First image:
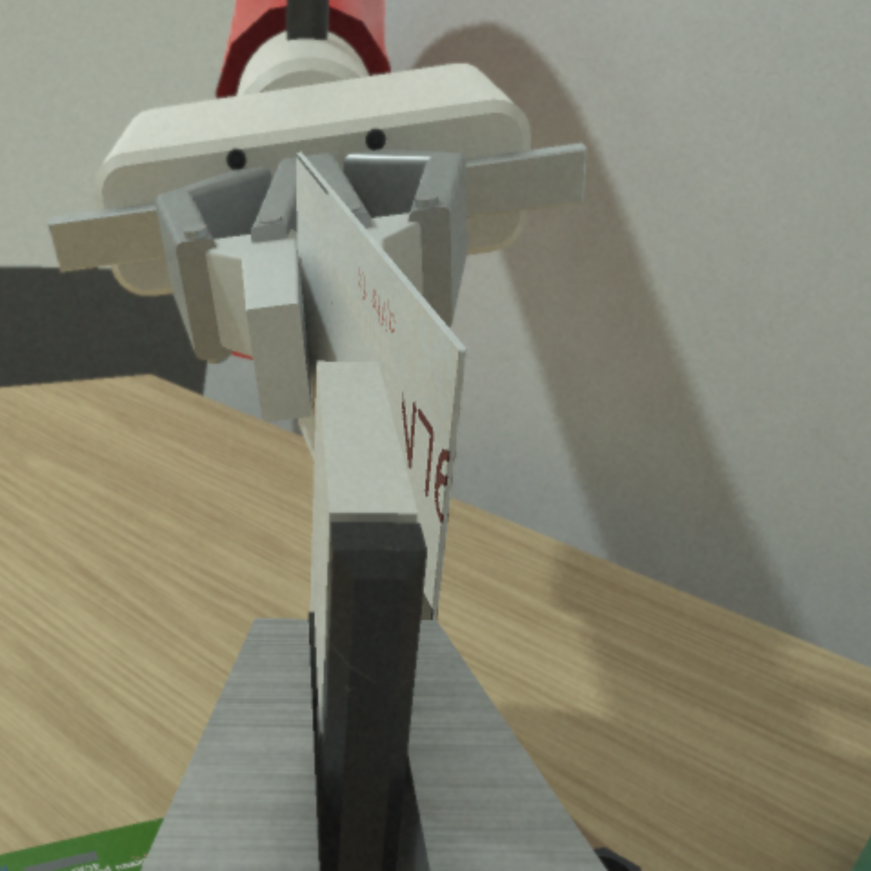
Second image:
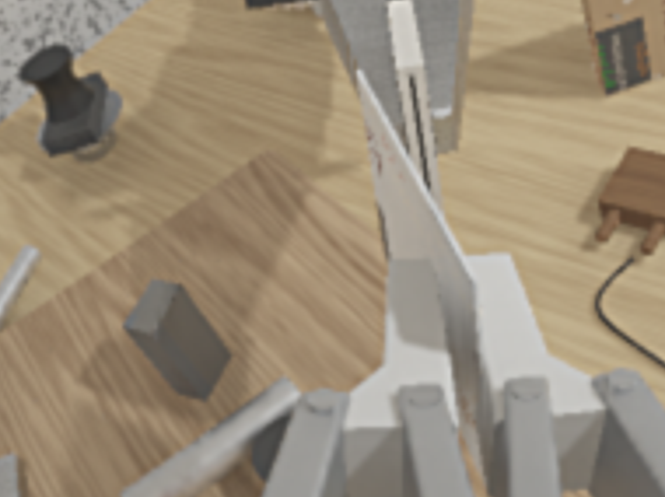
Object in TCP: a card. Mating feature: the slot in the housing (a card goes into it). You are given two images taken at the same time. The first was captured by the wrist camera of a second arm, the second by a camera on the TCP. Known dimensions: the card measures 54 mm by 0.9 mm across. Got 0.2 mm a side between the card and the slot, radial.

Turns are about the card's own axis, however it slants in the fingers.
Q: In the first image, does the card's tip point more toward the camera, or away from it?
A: toward
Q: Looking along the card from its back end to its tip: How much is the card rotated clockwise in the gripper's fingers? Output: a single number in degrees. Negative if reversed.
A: -6
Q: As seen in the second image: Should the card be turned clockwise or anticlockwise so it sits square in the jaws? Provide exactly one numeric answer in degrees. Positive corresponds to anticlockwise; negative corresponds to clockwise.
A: -6
